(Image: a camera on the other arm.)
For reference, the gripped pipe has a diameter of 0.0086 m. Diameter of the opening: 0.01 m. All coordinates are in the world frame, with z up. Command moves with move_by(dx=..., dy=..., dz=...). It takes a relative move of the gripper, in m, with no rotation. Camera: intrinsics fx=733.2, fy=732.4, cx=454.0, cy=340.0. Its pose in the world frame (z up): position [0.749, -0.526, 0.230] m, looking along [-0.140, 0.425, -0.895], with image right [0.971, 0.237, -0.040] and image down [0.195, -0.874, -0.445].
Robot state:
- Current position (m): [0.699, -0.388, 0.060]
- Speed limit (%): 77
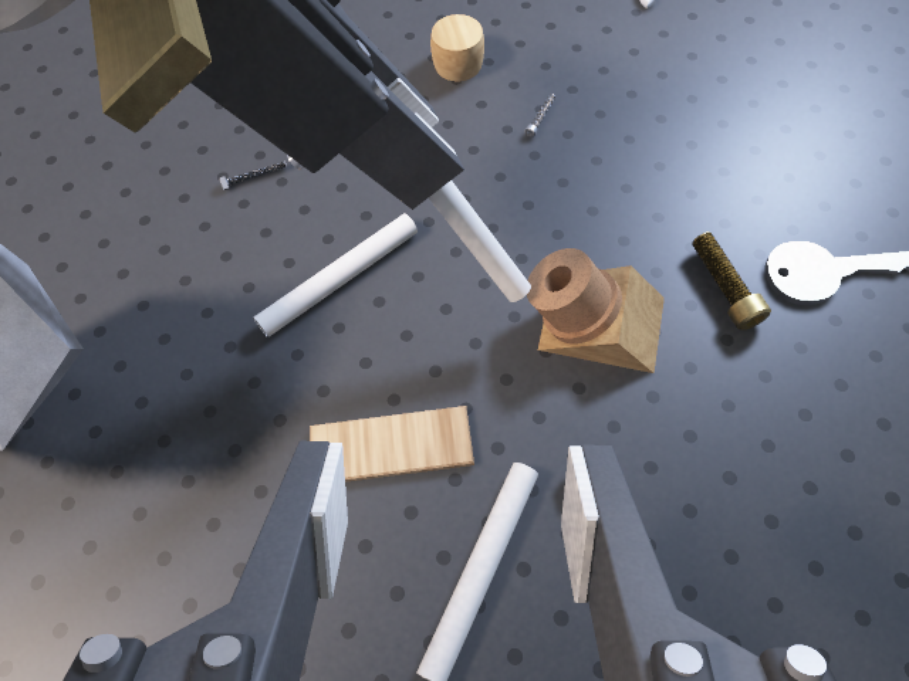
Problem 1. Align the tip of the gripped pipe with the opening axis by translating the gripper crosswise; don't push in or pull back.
move_by(dx=0.009, dy=0.006, dz=0.006)
